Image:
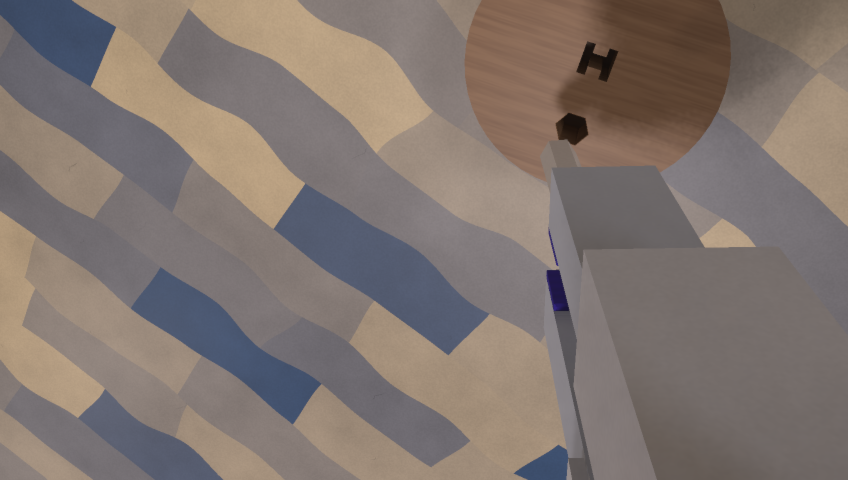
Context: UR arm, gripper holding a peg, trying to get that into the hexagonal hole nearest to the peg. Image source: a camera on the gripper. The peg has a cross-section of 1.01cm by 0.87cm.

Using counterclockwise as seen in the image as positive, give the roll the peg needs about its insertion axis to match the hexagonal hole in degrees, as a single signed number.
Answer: -20
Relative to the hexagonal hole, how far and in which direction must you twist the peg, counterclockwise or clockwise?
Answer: Twist it 20° clockwise.
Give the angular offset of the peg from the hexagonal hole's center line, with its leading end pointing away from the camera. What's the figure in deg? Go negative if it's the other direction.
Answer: -2
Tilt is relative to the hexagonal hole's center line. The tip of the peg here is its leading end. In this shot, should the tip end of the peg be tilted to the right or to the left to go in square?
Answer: It should be tilted to the right.
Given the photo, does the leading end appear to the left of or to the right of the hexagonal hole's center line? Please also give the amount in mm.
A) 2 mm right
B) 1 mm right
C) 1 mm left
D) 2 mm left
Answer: D
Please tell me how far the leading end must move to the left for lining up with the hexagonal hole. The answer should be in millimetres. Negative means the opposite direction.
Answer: -2
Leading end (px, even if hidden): (557, 154)
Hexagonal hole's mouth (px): (571, 129)
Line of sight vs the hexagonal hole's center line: 16°
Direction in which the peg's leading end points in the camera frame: [0.03, -0.48, 0.88]
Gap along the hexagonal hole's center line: 28 mm
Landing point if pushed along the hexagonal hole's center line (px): (566, 127)
